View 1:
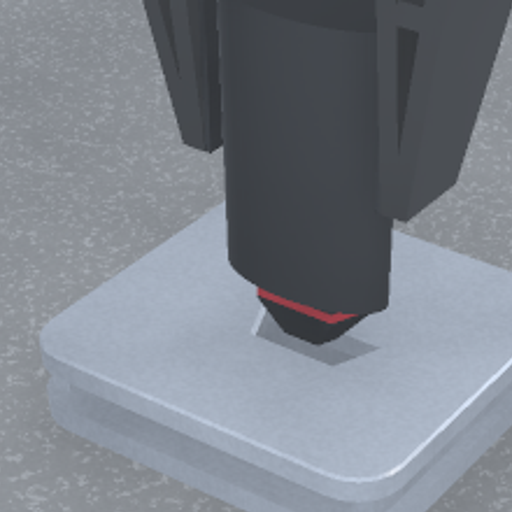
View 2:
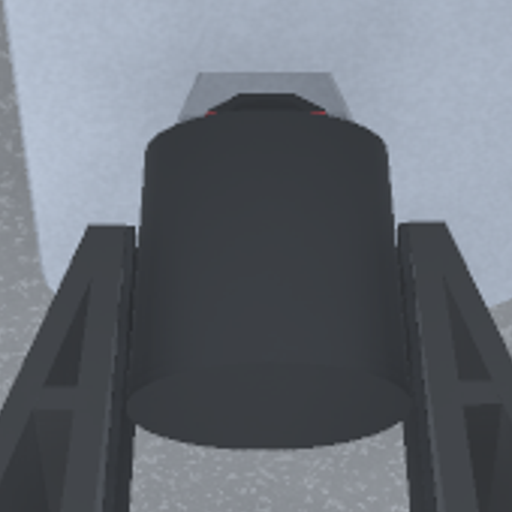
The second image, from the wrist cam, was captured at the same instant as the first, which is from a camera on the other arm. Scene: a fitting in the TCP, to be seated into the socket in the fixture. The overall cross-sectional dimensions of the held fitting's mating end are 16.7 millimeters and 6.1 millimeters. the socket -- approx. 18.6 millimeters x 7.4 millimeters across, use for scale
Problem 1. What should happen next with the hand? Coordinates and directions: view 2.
It's lined up and straight, so slide it straight in.
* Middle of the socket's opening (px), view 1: (308, 334)
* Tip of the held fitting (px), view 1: (307, 334)
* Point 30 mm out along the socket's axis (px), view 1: (309, 106)
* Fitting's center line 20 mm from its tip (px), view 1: (307, 188)
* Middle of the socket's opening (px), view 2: (265, 105)
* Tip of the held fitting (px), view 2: (266, 104)
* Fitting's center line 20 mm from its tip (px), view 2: (267, 235)
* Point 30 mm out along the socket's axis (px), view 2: (267, 311)
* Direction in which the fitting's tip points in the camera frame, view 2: [-0.03, -0.69, 0.72]
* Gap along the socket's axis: 0 mm
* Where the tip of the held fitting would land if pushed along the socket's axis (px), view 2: (266, 103)
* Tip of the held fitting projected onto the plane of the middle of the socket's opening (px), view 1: (307, 335)
